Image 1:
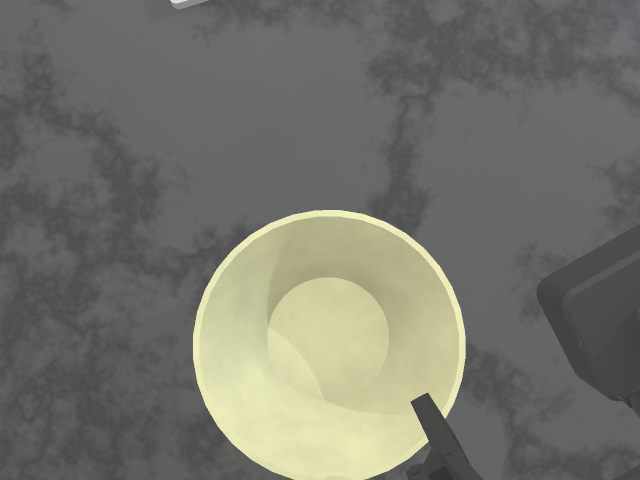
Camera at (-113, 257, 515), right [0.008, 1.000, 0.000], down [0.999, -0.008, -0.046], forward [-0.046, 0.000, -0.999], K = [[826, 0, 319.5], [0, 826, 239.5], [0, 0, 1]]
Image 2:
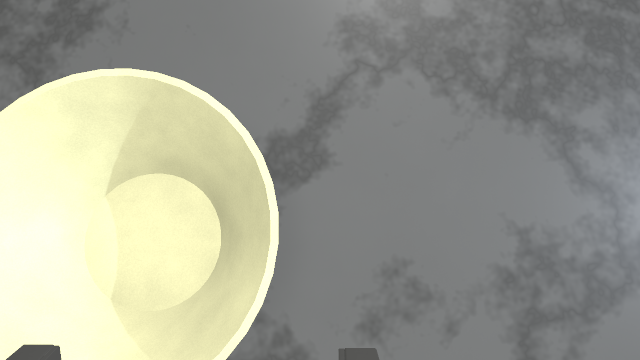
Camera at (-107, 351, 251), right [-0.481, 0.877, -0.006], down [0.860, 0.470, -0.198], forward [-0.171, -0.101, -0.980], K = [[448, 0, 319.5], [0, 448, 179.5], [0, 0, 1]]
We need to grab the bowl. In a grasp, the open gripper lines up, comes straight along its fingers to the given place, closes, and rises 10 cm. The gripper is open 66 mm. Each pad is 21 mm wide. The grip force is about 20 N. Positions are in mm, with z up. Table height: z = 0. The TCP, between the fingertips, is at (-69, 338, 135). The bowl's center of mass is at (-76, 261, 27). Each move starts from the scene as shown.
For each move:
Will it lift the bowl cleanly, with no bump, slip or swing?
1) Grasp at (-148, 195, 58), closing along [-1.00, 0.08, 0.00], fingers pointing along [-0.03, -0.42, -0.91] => No.
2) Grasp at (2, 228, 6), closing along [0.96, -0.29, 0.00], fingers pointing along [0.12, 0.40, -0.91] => No.
